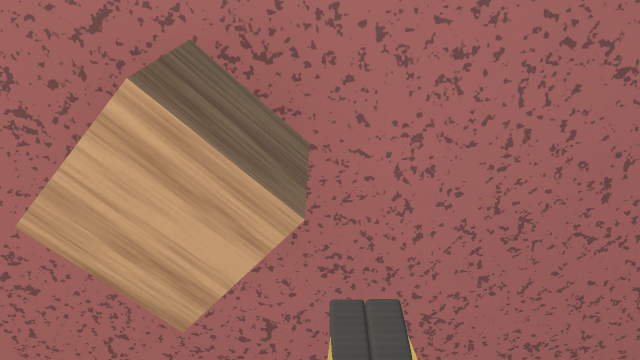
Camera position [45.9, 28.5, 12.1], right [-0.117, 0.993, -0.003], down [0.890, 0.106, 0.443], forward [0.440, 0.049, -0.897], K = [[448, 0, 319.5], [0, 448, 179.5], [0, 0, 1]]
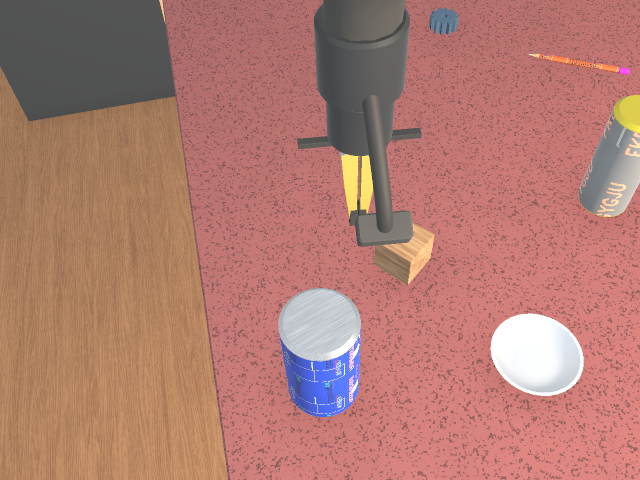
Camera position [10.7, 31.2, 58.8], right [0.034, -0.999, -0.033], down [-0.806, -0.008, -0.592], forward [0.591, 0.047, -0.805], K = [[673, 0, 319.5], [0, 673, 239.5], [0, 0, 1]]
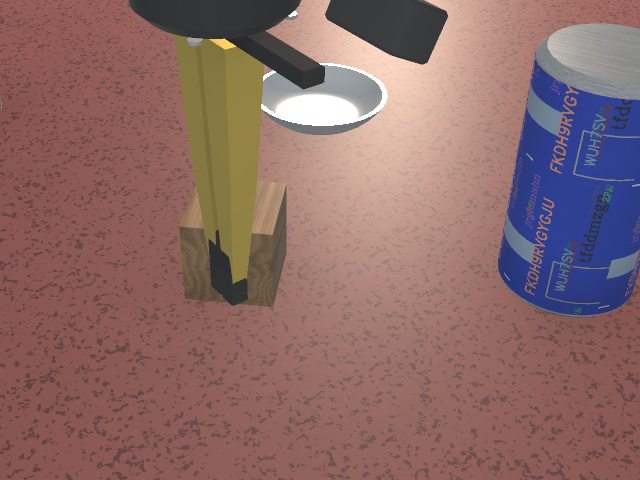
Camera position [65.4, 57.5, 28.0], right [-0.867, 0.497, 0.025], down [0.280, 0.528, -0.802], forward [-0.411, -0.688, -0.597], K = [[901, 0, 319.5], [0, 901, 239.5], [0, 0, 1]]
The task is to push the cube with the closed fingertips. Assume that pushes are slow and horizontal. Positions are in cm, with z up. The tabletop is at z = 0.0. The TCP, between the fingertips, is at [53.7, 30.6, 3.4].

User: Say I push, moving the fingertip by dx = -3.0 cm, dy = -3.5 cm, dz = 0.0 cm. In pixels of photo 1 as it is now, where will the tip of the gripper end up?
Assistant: [227, 193]

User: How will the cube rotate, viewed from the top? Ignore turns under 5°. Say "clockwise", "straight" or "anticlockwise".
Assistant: anticlockwise

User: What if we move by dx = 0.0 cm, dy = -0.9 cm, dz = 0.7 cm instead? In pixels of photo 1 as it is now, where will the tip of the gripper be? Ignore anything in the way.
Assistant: [329, 328]

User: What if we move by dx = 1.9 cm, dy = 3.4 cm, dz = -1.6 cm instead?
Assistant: [460, 333]
